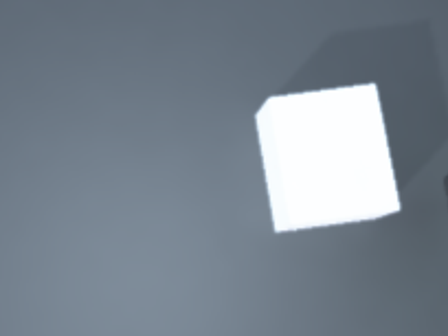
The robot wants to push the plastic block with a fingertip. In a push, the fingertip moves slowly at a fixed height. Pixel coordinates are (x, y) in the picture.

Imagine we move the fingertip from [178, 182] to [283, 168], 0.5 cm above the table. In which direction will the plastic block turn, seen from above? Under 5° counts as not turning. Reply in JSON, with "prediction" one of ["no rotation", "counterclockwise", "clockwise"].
{"prediction": "no rotation"}
